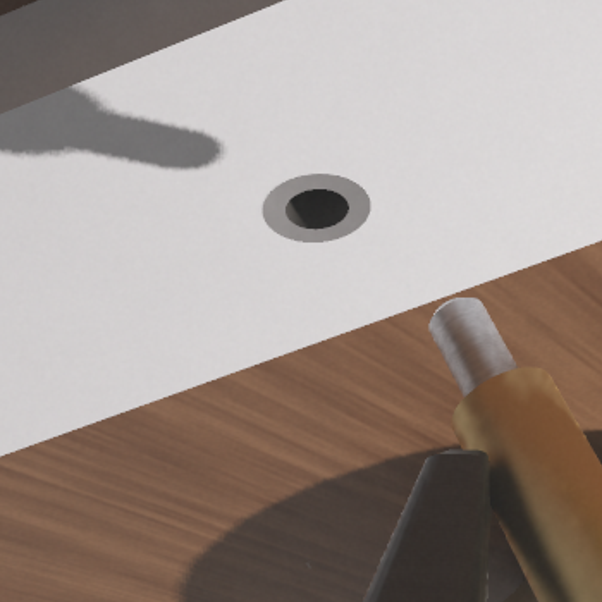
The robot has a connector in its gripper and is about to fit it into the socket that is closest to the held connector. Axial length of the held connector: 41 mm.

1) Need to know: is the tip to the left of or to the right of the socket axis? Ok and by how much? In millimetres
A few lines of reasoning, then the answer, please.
Tip at (452, 311), socket at (317, 209)
Gap along the axis ≈ 15.4 mm
Pushed straight in, it lands at (432, 187)
Its miss has a component of 116.8 px to the right
Scale that way ≈ 10.08 px/mm
Offset = 116.8 / 10.08 = 11.6 mm
Answer: right, 11.6 mm
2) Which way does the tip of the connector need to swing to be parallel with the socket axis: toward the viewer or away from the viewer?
toward
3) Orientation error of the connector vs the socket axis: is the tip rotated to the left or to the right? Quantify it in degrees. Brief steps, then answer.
Tip at (452, 311)
20 mm back along its center line: (547, 487)
If it were straight, that would be at (485, 507)
The difference has a component of 63.8 px to the right
At about 12.01 px/mm, that's 63.8 / 12.01 = 5.3 mm
Its rear end leans asin(5.3 / 20) = 15° that way, so its tip points to the left
Answer: left, 15 degrees
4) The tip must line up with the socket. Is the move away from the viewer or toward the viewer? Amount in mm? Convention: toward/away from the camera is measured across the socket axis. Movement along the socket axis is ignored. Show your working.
Tip at (452, 311), socket at (317, 209)
Gap along the axis ≈ 15.4 mm
Pushed straight in, it lands at (432, 187)
Its miss has a component of 8.2 px toward the viewer
Scale that way ≈ 6.44 px/mm
Offset = 8.2 / 6.44 = 1.3 mm
Answer: away, 1.3 mm
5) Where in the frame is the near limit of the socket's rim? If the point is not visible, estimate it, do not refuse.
(313, 189)
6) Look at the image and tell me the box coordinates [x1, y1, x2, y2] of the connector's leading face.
[433, 297, 471, 325]
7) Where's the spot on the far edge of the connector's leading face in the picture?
(453, 323)
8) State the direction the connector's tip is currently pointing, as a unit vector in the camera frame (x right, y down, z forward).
[-0.45, -0.70, 0.56]
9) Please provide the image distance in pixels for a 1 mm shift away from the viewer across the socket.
6.5
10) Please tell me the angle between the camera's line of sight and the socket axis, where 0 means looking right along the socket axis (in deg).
50 degrees
